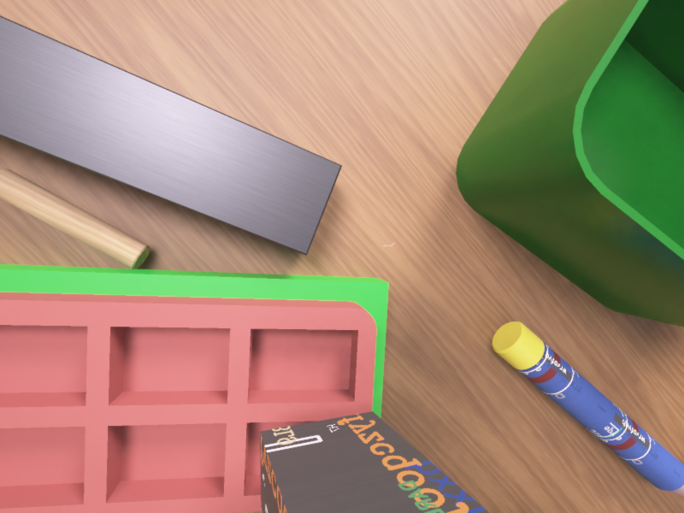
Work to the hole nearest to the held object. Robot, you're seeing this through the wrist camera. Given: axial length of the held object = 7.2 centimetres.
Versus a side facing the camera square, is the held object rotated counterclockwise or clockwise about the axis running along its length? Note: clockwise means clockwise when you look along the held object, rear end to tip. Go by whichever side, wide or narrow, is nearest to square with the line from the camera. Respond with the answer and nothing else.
clockwise
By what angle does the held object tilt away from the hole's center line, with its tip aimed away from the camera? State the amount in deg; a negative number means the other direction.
3
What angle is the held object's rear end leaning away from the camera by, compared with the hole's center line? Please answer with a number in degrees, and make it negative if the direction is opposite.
-3
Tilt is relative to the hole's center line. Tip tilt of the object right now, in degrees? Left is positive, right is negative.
+12°
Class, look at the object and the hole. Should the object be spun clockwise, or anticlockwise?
clockwise
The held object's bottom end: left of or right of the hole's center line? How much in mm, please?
right, 6 mm
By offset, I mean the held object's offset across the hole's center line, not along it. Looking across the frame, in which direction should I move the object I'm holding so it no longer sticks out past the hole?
To the left.
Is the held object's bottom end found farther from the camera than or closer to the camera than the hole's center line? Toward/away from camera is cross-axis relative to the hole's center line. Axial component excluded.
closer
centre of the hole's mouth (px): [299, 457]
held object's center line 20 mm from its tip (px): [342, 498]
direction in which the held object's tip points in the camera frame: [-0.34, 0.02, 0.94]
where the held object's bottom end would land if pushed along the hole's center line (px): [314, 429]
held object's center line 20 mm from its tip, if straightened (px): [327, 507]
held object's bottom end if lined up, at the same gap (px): [302, 493]
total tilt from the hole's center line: 12°
